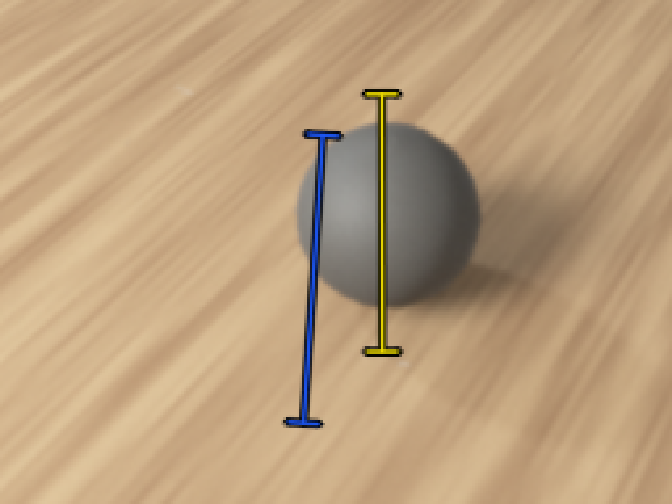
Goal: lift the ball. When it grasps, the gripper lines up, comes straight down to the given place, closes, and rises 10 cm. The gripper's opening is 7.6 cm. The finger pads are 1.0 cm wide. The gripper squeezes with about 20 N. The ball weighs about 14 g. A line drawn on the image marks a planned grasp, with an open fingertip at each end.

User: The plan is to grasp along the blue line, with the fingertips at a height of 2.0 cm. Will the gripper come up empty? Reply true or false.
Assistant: true
